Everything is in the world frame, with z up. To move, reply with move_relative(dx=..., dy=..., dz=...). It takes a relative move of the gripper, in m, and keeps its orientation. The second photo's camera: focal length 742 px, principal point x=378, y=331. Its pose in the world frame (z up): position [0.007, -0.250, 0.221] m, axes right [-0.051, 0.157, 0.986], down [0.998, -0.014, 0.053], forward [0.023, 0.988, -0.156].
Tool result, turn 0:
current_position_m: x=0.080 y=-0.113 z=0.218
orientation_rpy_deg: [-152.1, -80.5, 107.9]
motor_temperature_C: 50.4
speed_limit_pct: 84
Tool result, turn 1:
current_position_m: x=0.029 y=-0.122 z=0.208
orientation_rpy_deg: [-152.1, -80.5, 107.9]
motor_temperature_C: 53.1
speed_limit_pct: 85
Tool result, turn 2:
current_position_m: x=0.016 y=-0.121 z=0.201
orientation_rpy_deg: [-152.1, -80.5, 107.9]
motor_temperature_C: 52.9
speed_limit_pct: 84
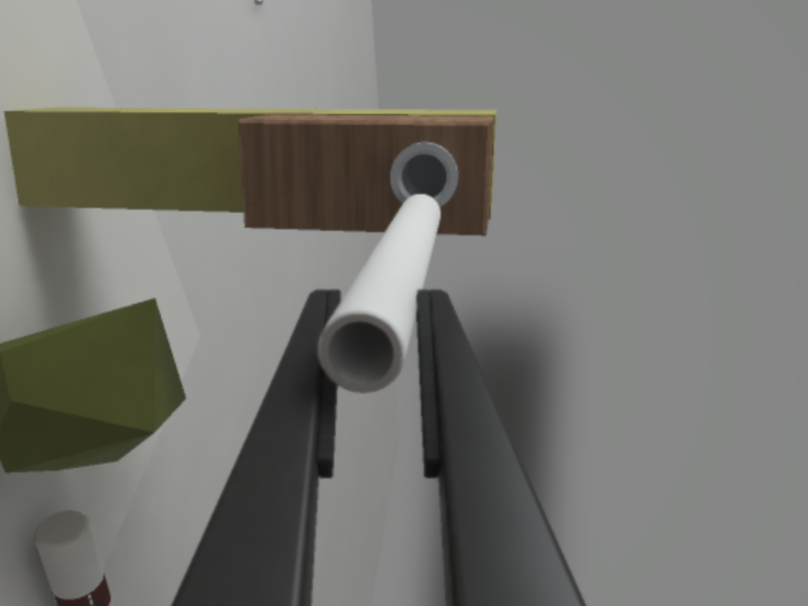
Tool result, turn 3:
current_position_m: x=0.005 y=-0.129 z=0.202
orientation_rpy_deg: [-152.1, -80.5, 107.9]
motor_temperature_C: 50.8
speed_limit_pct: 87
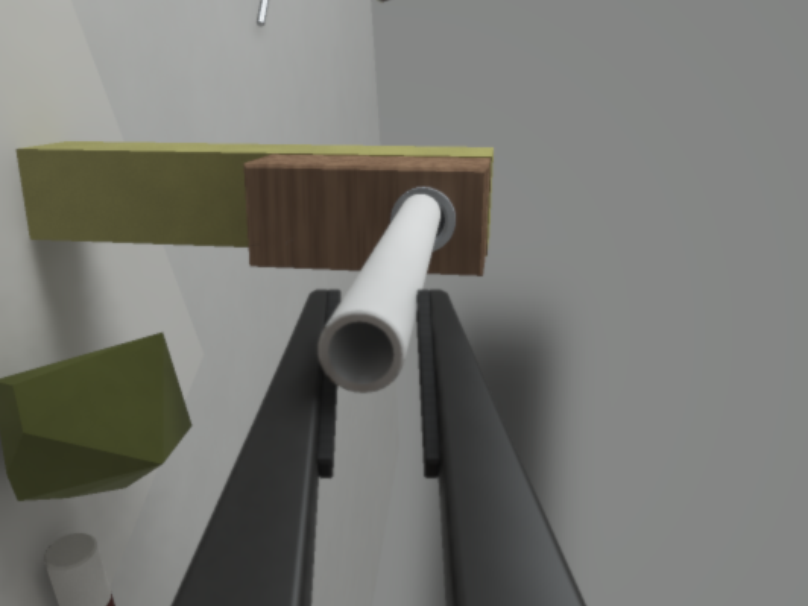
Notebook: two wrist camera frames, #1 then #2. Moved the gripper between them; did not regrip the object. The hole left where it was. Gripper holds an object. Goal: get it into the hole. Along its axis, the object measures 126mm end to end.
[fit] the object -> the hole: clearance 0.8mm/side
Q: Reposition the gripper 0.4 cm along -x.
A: move_relative(dx=-0.004, dy=0.000, dz=0.000)
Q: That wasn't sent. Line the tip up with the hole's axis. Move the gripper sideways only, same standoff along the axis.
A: move_relative(dx=0.003, dy=0.001, dz=0.000)
